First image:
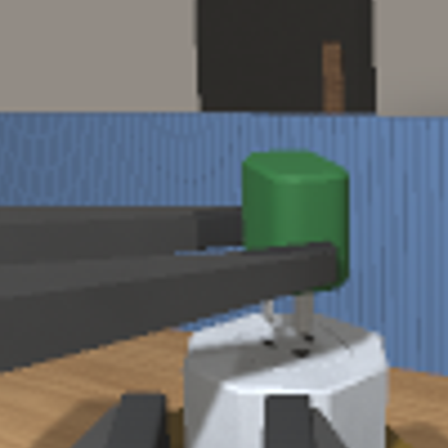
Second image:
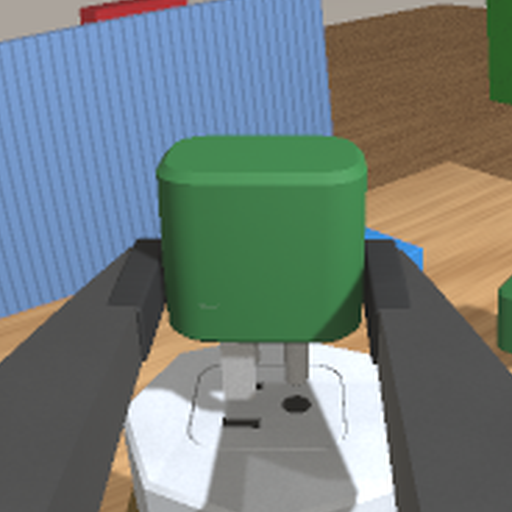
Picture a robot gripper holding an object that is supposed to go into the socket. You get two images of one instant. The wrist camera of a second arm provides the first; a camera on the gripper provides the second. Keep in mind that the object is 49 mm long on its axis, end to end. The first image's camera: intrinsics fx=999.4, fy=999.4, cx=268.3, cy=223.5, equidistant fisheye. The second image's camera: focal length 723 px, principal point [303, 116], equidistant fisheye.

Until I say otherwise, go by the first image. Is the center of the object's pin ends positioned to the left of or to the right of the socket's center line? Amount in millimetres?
0.0 mm
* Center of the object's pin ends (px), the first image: [294, 325]
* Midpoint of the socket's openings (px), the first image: [294, 346]
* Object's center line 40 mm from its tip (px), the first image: [294, 193]
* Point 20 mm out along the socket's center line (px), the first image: [294, 282]
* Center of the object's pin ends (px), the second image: [267, 379]
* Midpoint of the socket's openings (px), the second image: [268, 404]
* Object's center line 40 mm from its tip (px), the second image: [263, 200]
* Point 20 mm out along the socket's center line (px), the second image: [265, 325]
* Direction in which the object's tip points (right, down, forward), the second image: [0.00, 0.96, 0.28]
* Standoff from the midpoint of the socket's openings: 6.6 mm
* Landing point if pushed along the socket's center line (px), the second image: [268, 404]
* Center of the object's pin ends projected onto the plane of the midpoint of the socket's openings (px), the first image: [294, 346]
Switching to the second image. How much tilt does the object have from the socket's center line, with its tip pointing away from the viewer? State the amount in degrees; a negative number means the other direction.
0.1
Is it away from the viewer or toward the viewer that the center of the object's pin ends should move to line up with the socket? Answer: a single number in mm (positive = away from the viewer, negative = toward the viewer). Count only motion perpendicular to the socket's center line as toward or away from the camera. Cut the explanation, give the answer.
0.0
